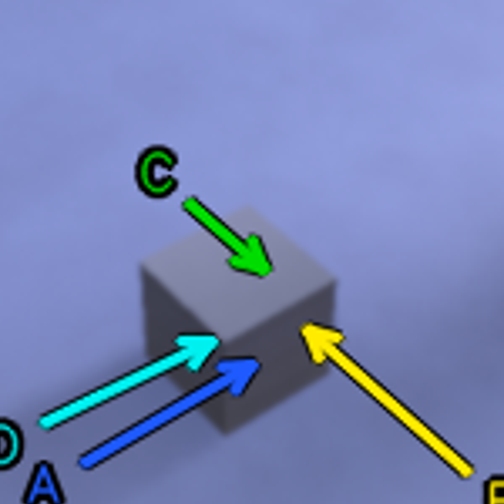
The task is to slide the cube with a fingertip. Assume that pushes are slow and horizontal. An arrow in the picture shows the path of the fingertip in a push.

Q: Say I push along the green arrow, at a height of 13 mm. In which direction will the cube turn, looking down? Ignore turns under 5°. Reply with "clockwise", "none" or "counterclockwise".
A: clockwise
